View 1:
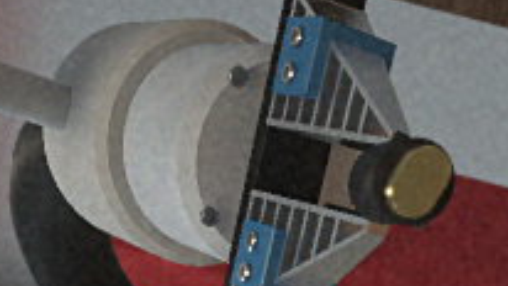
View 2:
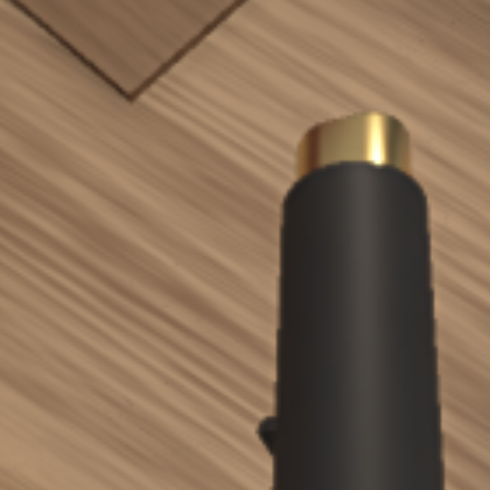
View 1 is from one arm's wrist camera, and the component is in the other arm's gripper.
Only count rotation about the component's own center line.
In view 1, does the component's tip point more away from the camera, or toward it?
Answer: Toward

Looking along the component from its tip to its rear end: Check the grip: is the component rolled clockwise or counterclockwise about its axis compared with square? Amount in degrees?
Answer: Clockwise, 18°

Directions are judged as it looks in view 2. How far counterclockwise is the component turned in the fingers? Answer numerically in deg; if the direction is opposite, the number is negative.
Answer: 18

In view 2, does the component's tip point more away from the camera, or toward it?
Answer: Away
